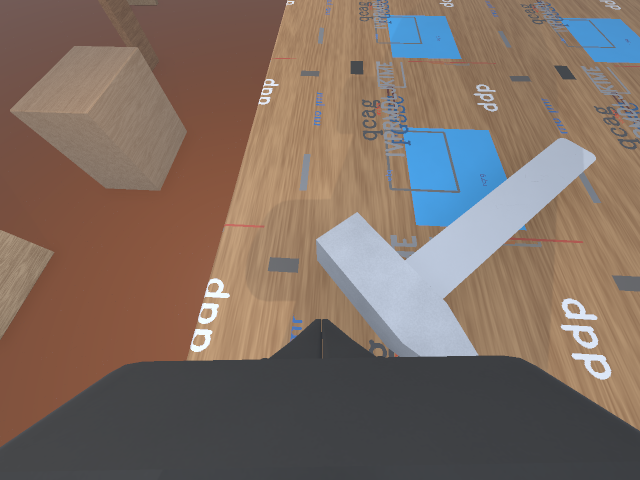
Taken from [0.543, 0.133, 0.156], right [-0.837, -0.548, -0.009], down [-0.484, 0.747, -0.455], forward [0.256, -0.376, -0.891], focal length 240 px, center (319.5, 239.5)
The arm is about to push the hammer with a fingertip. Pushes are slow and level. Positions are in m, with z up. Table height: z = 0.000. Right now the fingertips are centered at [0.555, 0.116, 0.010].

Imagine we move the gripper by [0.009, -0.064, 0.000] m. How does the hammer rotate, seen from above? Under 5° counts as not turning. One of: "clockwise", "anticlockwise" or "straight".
clockwise
